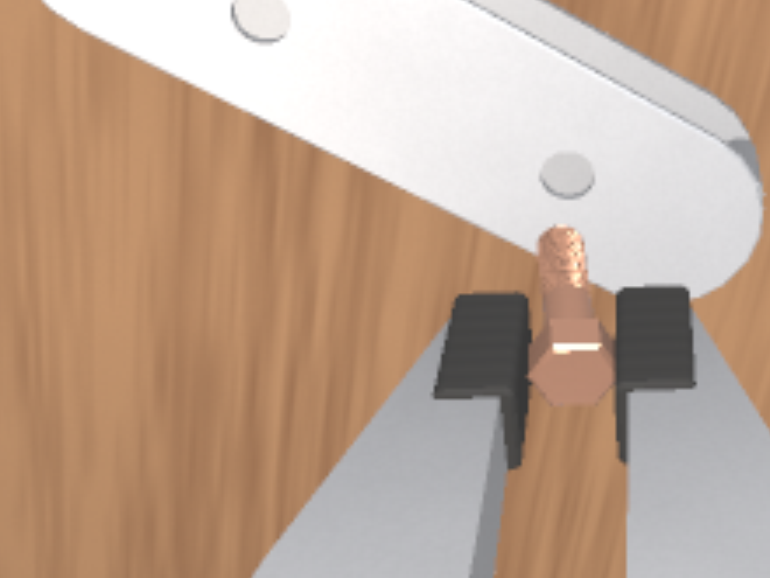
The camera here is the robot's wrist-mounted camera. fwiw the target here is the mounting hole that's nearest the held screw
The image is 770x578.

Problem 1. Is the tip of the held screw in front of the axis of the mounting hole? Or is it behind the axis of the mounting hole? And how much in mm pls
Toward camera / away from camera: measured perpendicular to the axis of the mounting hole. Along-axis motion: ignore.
Behind, 4.4 mm
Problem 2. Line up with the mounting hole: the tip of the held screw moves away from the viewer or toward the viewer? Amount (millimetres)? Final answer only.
Toward, 4.4 mm
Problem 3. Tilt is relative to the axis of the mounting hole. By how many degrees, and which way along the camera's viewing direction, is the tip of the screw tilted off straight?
6.3° toward the camera
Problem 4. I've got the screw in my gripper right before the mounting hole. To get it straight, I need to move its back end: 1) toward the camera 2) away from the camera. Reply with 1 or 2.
1
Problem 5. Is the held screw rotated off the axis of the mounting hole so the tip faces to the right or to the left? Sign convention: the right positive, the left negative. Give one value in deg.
-7.0
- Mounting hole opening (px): [567, 175]
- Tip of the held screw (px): [560, 243]
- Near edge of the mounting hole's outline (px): [569, 151]
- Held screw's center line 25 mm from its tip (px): [575, 376]
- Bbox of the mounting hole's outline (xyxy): [540, 151, 594, 199]
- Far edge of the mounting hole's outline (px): [565, 199]
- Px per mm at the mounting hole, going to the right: 7.6
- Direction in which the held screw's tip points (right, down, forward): [-0.16, -0.60, 0.79]
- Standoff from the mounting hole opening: 10.3 mm
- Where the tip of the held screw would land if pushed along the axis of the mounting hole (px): [563, 204]
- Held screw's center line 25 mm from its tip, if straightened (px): [549, 356]
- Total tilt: 9.5°
